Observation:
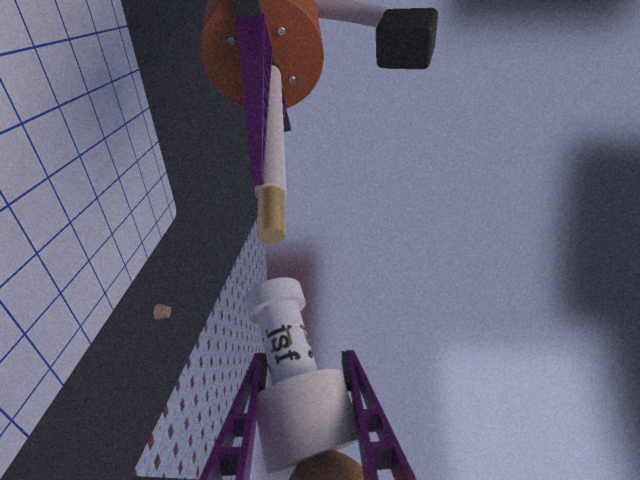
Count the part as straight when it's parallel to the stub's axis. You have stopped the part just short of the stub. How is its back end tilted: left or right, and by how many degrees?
Right, 12.5°

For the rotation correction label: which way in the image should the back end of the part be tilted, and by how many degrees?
Left, 12.5°

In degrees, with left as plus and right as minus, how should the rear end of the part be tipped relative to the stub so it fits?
+12.5°

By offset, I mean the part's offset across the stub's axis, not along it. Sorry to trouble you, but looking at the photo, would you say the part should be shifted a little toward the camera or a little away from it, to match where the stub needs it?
away

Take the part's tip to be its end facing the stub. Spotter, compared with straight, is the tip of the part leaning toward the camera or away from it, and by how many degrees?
Away from the camera, 1.6°

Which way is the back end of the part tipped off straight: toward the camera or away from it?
The back end is tipped toward the camera.

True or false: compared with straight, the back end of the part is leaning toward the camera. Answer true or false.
true
